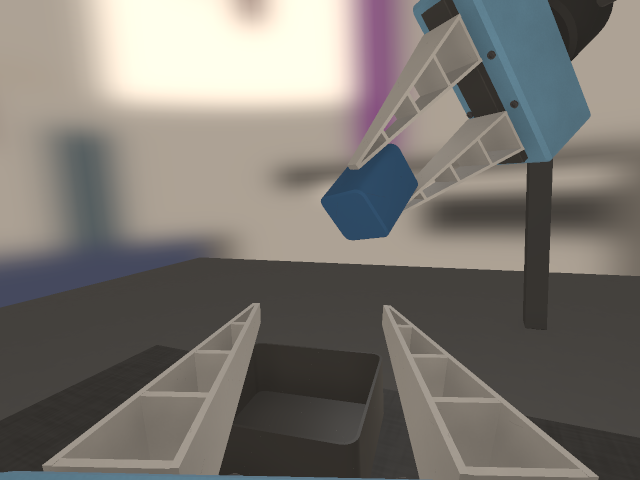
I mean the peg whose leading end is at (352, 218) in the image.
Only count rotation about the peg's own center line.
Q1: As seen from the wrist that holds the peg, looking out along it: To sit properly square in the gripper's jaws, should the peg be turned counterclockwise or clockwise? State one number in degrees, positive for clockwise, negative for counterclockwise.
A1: 4

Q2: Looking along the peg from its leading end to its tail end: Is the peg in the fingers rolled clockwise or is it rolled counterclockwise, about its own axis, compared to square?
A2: Clockwise
